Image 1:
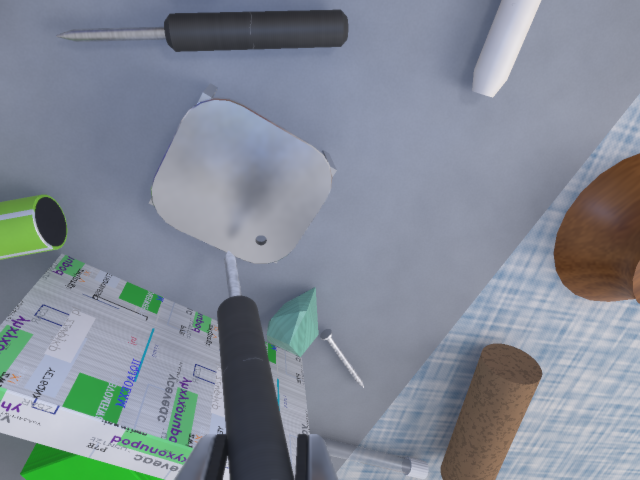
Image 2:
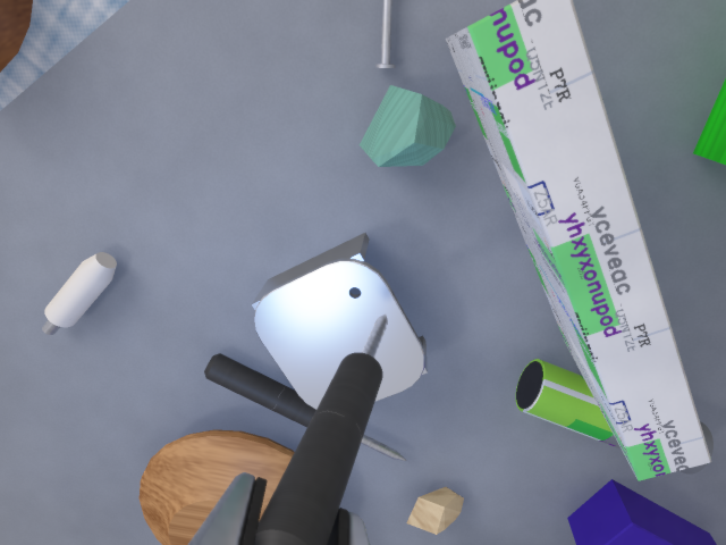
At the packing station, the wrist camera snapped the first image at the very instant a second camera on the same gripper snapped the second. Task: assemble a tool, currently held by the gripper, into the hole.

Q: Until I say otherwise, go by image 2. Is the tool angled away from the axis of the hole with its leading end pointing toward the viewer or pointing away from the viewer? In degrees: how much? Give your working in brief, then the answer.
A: Leading end at [385, 314]
50 mm back along its center line: [348, 401]
If it were straight, that would be at [374, 417]
The difference has a component of 9.8 px toward the viewer
At about 3.45 px/mm, that's 9.8 / 3.45 = 2.8 mm
Its rear end leans asin(2.8 / 50) = 3° that way, so its leading end points away from the viewer
Answer: Away, 3°
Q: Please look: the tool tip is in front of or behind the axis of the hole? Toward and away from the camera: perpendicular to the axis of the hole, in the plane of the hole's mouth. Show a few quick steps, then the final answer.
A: Image 2: leading end at [385, 314], hole at [354, 292]
Image 1: leading end at [228, 251], hole at [261, 240]
Let g be the gap along the axis, d the offset away from image 2's camera, and s the offset to the right in image 2
s ≈ 11.1 mm
In image 2 it looks 4.5 mm out along the axis: 0.45 g + 0.89 d - 0.07 s = 4.5
In image 1 it looks 4.2 mm out along the axis: 0.46 g - 0.8 d + 0.39 s = 4.2
Solving: g = 5.3 mm, d = 3.2 mm
Answer: Behind
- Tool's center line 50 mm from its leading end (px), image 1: [242, 342]
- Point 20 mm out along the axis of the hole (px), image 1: [260, 268]
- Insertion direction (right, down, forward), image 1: [-0.11, -0.46, 0.88]
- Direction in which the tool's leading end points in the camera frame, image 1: [-0.25, -0.45, 0.86]
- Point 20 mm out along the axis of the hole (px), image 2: [347, 322]
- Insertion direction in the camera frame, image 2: [0.09, -0.40, 0.91]
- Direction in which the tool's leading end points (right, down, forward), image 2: [0.21, -0.32, 0.92]
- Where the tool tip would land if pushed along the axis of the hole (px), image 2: [386, 306]
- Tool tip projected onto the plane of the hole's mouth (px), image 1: [229, 244]
